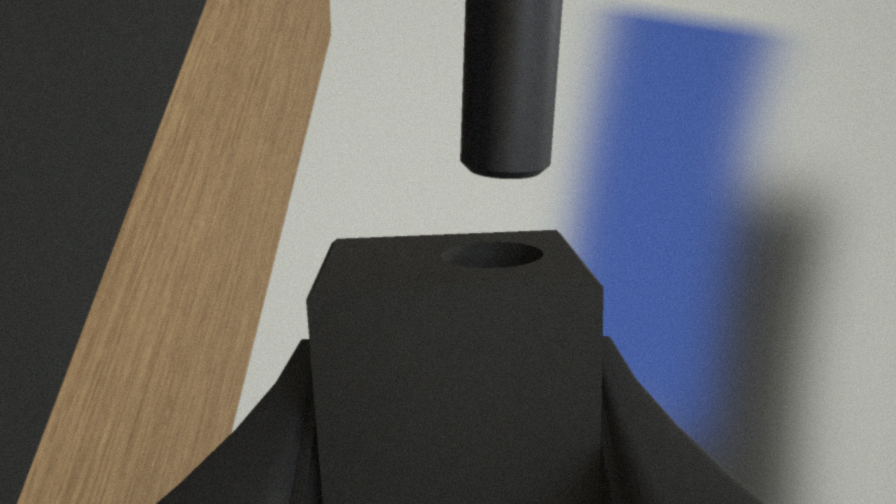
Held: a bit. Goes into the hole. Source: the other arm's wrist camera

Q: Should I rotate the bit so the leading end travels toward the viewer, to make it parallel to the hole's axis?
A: Yes
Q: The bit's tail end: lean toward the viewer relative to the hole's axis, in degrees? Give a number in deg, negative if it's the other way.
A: 5
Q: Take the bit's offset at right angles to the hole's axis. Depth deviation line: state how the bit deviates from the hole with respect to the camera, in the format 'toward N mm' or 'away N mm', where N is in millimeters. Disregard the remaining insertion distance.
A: toward 6.3 mm
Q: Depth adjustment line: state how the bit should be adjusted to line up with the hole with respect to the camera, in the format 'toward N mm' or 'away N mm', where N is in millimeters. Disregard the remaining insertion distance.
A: away 6.3 mm
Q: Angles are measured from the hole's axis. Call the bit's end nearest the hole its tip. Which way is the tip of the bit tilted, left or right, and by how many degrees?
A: Left, 4 degrees
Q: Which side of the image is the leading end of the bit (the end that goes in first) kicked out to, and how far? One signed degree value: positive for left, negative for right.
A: 4°
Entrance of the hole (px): x=492, y=254
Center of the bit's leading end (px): x=504, y=170
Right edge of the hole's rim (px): x=543, y=253
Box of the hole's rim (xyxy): [441, 241, 543, 268]
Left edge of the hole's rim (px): x=441, y=254
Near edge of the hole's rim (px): x=492, y=267
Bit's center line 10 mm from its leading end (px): x=509, y=73
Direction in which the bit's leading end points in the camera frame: [-0.03, 0.94, 0.34]
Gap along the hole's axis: 1.08 cm
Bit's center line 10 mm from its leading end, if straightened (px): x=503, y=72
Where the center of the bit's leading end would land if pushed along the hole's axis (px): x=506, y=268
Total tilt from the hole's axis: 6 degrees
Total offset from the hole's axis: 0.64 cm
